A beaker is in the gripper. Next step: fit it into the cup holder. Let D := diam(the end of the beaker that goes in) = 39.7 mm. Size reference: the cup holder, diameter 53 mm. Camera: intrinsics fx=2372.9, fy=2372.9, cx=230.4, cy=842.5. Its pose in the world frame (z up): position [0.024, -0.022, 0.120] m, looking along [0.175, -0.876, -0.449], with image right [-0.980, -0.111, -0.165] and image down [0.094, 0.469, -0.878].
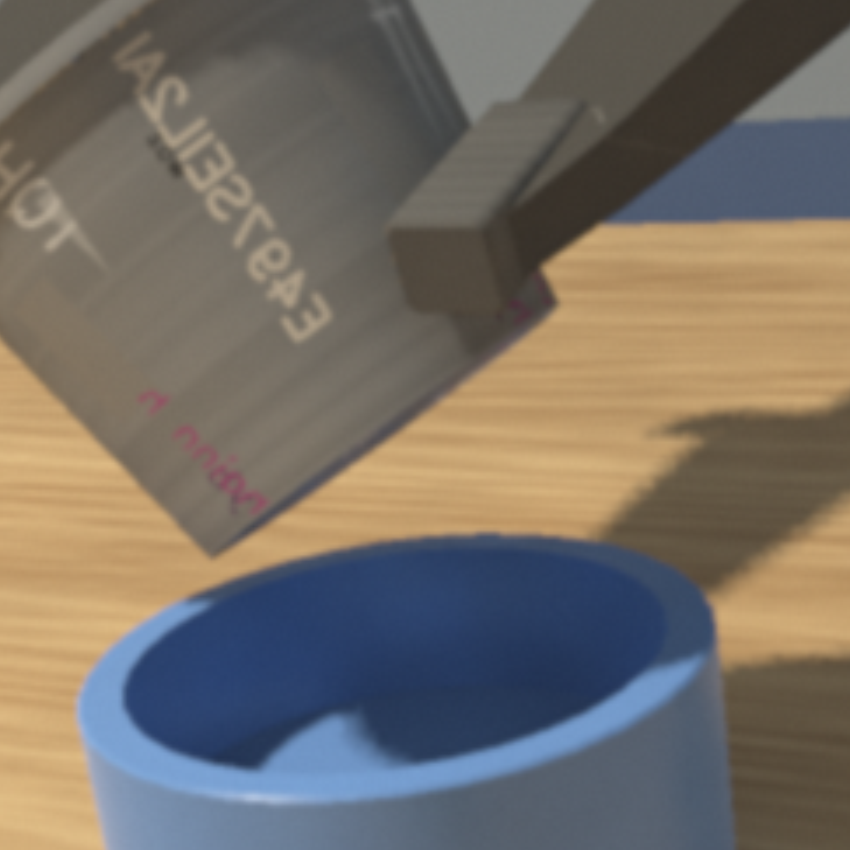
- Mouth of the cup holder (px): [390, 650]
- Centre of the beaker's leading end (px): [383, 434]
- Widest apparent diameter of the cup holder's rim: 550 px
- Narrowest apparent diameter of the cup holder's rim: 213 px
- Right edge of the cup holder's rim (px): [664, 609]
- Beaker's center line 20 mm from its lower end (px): [258, 257]
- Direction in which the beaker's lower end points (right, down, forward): [0.58, 0.81, 0.06]
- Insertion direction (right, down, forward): [0.16, 0.88, 0.45]
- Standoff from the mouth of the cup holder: 21.2 mm
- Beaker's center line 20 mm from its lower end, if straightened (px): [352, 220]
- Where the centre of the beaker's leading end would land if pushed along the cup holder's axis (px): [413, 642]
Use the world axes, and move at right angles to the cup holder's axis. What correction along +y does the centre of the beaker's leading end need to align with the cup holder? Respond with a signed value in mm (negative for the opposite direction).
1.3
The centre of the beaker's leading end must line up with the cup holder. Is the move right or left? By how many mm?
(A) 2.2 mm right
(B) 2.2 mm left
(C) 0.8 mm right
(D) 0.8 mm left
B
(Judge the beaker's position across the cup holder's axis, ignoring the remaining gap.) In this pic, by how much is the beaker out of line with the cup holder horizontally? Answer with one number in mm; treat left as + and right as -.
-2.2 mm
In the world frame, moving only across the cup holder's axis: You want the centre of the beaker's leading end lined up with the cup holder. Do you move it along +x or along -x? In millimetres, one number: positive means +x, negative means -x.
2.1
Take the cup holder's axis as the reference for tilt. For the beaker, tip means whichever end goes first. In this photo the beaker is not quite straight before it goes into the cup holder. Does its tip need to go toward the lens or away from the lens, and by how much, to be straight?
Away from the lens, 20°
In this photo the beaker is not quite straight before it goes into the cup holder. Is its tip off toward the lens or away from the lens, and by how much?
Toward the lens, 20°
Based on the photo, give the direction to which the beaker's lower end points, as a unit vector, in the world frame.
[-0.48, 0.26, -0.84]
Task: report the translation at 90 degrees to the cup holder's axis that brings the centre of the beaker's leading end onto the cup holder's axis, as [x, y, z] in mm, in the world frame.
[2.1, 1.3, 0.0]
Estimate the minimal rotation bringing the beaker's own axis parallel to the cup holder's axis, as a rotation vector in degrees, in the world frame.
[-16, -29, 0]
